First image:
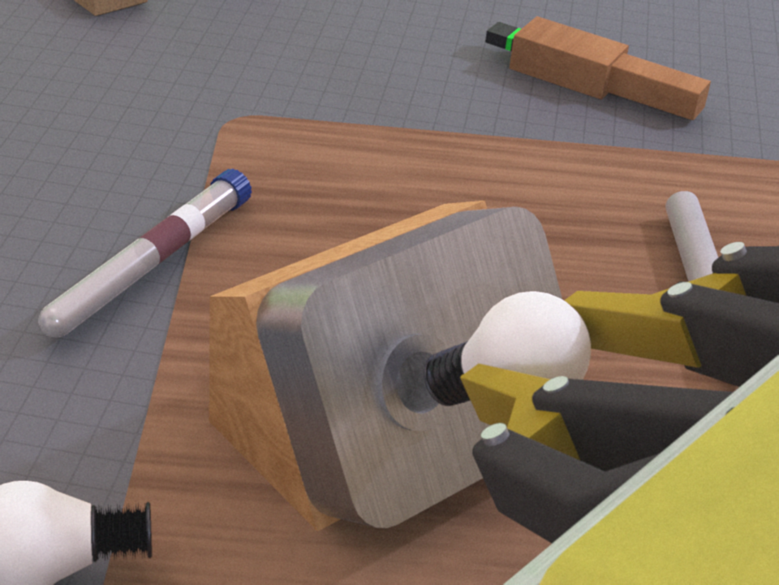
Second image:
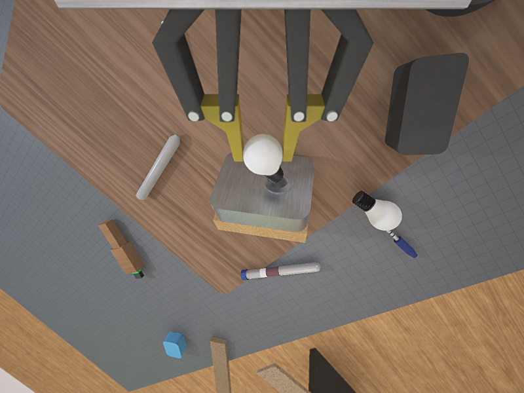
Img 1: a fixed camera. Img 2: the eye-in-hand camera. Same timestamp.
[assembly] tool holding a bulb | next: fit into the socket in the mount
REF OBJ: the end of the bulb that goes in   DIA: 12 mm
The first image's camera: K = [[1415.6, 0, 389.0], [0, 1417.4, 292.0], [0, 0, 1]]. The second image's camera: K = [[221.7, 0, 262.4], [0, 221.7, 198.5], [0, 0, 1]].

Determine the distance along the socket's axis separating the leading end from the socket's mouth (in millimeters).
5 mm

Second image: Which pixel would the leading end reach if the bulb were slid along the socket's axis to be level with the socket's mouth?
(275, 180)

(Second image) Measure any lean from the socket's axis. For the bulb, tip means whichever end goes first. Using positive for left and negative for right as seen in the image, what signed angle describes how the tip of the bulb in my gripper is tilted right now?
-14.6°

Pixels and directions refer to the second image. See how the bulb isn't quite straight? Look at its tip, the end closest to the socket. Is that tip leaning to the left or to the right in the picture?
Right

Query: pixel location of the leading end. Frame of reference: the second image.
(275, 175)

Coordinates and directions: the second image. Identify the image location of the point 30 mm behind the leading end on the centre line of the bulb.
(260, 150)

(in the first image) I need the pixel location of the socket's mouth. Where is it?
(421, 382)

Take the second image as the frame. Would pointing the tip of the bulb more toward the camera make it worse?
No

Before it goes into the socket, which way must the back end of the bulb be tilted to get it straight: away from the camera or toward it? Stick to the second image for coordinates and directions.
The back end must be tilted 9.8° away from the camera.

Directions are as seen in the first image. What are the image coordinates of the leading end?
(442, 379)

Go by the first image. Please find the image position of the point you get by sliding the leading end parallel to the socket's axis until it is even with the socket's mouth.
(428, 378)

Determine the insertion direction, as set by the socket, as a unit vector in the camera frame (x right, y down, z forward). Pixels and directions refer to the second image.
[0.08, 0.55, 0.83]

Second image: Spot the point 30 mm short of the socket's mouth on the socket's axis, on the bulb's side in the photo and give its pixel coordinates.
(277, 148)

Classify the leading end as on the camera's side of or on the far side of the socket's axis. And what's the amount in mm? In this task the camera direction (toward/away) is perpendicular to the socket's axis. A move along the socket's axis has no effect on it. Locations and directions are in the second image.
0 mm

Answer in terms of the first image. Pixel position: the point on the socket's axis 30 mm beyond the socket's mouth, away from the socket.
(512, 390)

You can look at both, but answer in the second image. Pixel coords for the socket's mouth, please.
(278, 180)

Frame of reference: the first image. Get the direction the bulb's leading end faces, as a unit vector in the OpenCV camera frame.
[-0.65, 0.27, 0.71]
